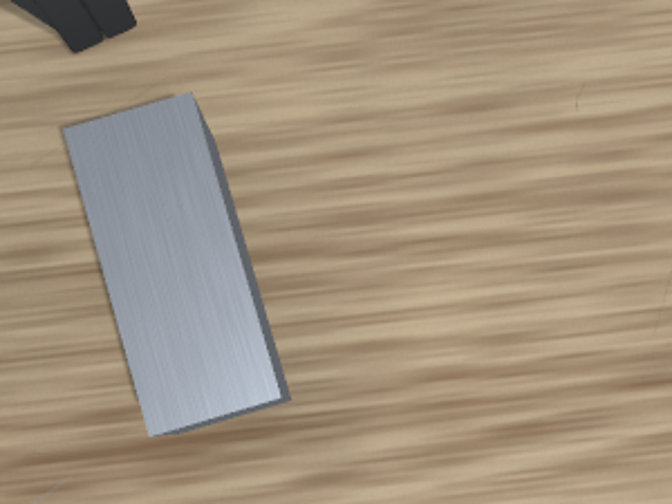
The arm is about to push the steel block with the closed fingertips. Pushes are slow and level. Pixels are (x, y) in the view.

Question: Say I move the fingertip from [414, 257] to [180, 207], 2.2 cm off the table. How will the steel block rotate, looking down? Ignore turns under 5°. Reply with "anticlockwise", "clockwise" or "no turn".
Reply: anticlockwise
